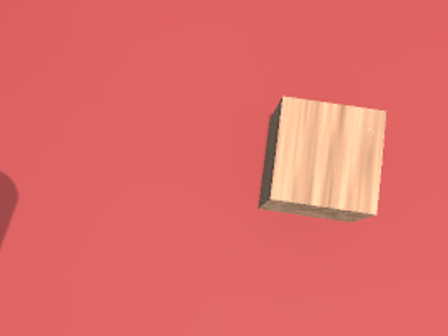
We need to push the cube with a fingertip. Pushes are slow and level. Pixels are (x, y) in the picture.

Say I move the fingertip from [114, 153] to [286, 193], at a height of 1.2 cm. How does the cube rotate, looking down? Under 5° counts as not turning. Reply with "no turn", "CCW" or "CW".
CCW
